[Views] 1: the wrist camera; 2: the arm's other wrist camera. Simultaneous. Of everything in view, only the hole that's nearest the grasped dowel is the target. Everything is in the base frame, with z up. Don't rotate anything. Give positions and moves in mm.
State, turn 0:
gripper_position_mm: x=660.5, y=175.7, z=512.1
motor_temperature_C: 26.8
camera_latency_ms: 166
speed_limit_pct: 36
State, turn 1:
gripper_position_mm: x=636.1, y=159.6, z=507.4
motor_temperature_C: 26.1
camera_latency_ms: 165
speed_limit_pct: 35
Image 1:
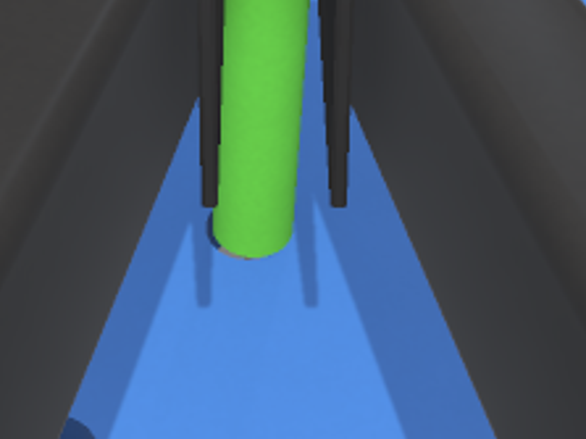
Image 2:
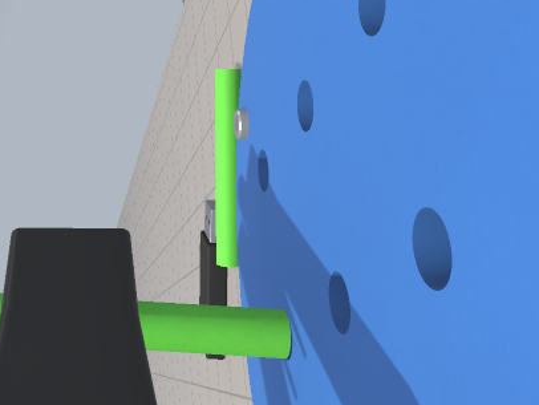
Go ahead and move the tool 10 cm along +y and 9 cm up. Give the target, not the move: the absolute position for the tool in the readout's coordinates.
x=636.1, y=259.6, z=597.4
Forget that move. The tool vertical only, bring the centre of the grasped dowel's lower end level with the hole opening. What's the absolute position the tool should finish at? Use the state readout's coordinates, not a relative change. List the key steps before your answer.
Now at x=636.1, y=159.6, z=507.4
Move by x=0.0, y=0.0, z=-0.4
x: 636.1 + 0.0 = 636.1
y: 159.6 + 0.0 = 159.6
z: 507.4 - 0.4 = 507.0
=> x=636.1, y=159.6, z=507.0
